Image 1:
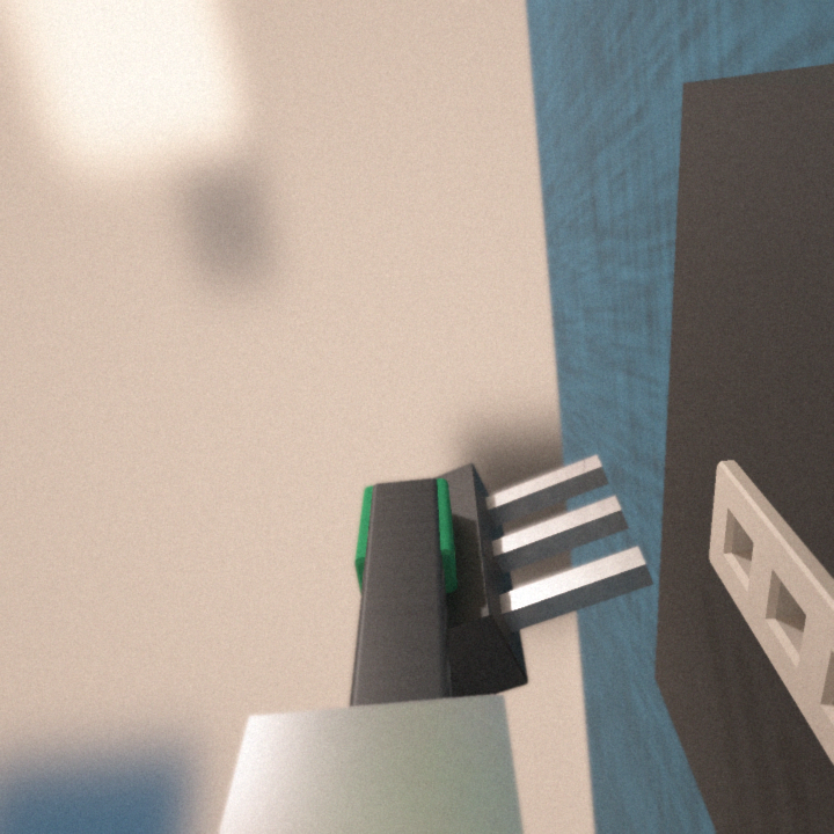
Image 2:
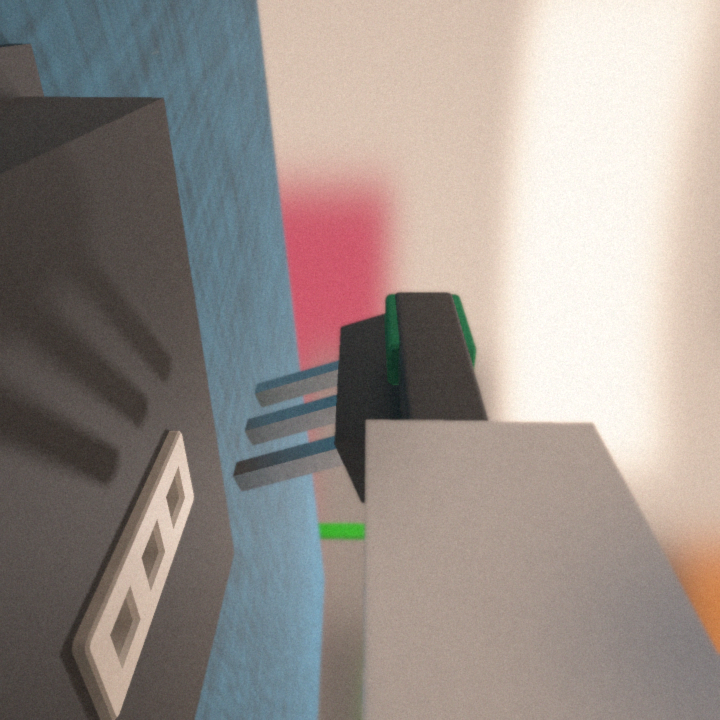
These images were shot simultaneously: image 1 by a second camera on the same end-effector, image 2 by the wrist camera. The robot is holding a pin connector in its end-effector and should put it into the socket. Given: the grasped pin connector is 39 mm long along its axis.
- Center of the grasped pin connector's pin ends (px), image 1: (622, 511)
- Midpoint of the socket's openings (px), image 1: (784, 617)
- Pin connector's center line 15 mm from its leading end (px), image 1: (525, 547)
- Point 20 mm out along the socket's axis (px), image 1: (597, 634)
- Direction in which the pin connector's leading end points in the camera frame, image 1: [0.90, -0.38, -0.20]
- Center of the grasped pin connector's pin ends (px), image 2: (250, 432)
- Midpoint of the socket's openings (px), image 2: (154, 554)
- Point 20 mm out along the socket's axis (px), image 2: (286, 555)
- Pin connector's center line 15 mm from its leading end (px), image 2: (325, 411)
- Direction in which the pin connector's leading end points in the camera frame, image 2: [-0.95, 0.27, 0.16]
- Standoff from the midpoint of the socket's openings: 10 mm
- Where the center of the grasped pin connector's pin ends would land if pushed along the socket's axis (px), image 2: (194, 431)
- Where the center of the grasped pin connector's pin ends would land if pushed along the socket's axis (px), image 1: (694, 504)

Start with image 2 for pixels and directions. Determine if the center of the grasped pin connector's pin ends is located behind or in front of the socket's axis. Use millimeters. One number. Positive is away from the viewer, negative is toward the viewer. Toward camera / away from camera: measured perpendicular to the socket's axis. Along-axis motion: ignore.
17

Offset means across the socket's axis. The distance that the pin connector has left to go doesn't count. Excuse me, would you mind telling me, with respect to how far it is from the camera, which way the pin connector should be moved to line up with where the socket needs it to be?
Nearer the camera

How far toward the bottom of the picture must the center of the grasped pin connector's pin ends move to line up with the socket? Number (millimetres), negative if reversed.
20

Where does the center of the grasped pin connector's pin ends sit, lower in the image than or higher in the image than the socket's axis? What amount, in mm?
20 mm higher

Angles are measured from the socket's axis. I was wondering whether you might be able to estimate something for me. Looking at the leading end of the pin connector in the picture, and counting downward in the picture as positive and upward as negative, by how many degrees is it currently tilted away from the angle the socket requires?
+14°

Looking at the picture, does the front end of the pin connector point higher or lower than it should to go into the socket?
lower

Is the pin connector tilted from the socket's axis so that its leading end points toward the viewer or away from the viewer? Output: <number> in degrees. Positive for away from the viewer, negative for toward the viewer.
13

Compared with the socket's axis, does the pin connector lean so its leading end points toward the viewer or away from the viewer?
Away

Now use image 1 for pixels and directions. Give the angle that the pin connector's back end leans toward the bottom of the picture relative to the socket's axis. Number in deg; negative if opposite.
14

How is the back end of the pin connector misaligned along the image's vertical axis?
Tilted down

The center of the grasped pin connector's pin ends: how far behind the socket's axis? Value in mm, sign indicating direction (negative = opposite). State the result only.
22

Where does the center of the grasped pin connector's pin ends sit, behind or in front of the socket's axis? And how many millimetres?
22 mm behind
